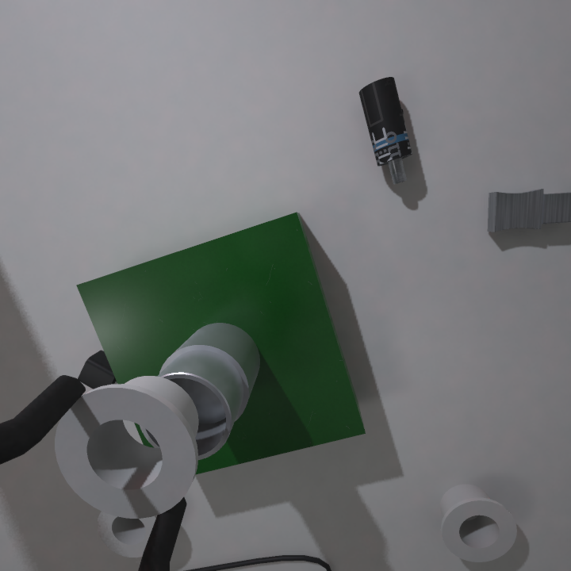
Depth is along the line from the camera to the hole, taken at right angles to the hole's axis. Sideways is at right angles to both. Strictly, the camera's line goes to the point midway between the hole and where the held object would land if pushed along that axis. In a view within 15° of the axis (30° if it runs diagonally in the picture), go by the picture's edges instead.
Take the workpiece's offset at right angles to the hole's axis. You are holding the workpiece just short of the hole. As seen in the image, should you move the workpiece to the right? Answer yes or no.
Yes
